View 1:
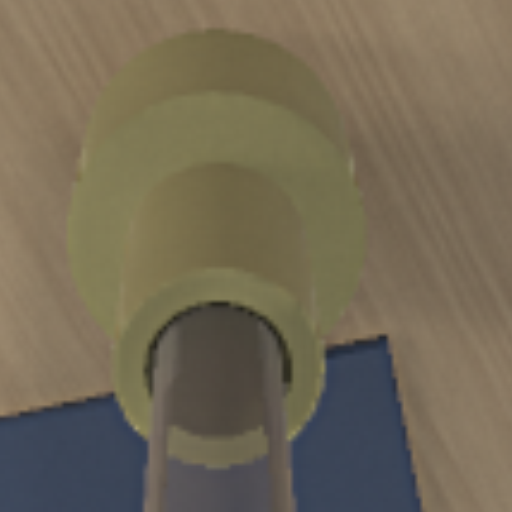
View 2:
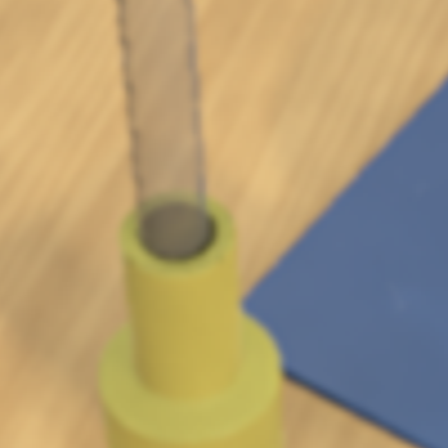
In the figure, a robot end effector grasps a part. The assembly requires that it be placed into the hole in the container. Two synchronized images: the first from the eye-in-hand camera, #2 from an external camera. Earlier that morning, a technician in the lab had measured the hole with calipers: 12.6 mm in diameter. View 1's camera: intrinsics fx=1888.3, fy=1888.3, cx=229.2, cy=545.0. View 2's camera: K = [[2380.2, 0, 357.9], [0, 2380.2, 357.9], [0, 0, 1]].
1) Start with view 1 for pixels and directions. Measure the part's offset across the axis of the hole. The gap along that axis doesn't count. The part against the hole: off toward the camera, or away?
toward the camera
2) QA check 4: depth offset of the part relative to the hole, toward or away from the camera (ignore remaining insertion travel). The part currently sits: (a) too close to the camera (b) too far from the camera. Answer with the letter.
a
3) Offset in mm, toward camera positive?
1 mm
